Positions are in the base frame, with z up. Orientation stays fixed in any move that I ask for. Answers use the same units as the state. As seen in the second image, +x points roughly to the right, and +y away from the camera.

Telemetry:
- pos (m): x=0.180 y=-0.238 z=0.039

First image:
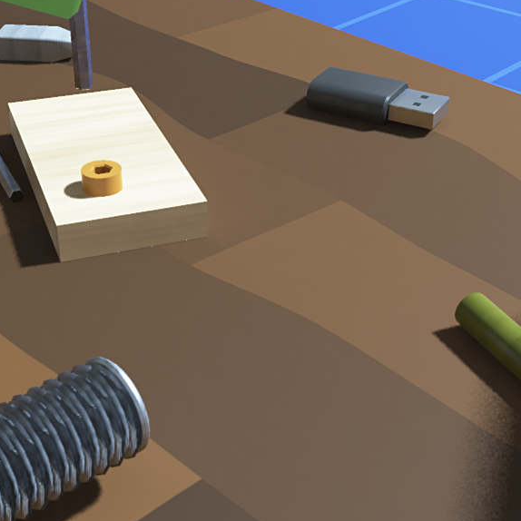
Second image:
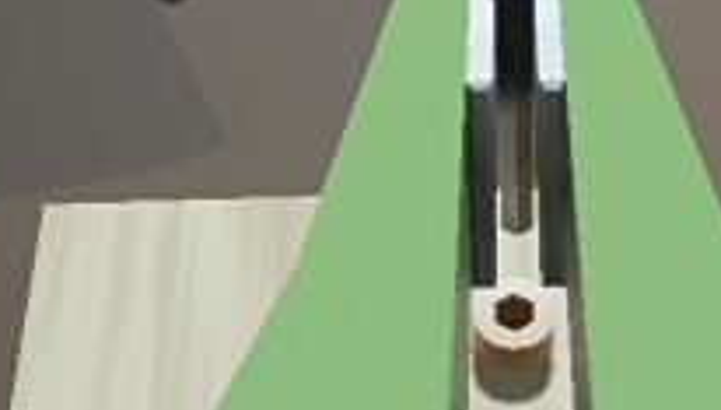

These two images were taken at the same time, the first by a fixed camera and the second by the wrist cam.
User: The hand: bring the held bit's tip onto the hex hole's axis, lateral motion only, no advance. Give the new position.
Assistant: x=0.180 y=-0.236 z=0.039
